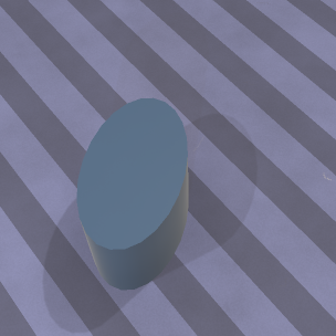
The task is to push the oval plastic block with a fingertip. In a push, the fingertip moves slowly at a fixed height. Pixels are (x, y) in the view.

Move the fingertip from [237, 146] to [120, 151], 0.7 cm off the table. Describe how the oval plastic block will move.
It slides, and turns counterclockwise by about 55° (seen from above).
